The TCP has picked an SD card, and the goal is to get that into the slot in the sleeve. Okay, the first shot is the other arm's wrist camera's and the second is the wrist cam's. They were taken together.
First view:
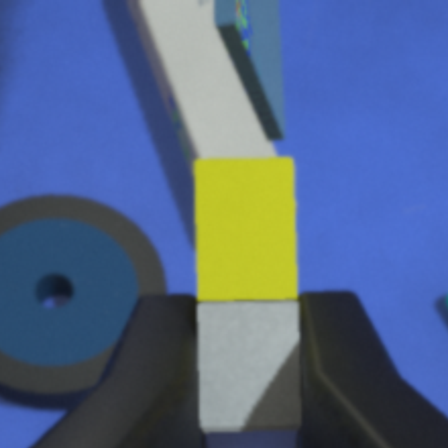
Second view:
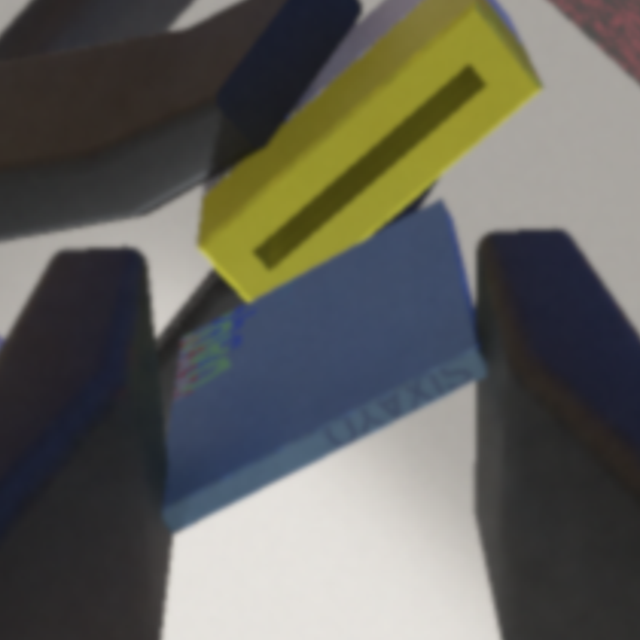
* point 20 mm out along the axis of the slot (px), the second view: (377, 251)
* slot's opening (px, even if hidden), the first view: (245, 221)
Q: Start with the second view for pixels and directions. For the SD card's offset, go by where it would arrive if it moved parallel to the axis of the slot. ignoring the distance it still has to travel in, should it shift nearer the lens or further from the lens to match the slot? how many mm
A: nearer the lens, 5 mm
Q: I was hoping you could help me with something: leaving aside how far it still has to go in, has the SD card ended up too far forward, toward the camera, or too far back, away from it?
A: back
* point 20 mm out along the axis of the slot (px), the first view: (241, 43)
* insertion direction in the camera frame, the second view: [-0.04, -0.54, 0.84]
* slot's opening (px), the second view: (366, 170)
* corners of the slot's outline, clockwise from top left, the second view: (251, 251), (469, 62), (487, 85), (269, 271)
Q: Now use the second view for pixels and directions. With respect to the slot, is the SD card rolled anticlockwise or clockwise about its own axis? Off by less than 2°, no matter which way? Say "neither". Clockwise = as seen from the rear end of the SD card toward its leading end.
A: clockwise
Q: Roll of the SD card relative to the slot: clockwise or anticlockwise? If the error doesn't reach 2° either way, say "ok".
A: clockwise
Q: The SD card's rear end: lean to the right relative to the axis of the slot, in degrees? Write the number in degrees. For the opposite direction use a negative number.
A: 0
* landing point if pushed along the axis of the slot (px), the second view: (313, 233)
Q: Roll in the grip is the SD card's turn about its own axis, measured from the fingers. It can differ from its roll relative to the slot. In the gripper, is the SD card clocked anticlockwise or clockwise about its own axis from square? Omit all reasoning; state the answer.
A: anticlockwise
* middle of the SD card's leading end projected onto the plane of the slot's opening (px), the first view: (256, 193)
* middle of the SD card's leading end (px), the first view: (253, 88)
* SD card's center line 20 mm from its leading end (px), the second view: (318, 374)
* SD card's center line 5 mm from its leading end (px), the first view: (251, 42)
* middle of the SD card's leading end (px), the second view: (315, 279)
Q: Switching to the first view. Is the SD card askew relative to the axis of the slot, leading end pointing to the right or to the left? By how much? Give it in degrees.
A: 1° right
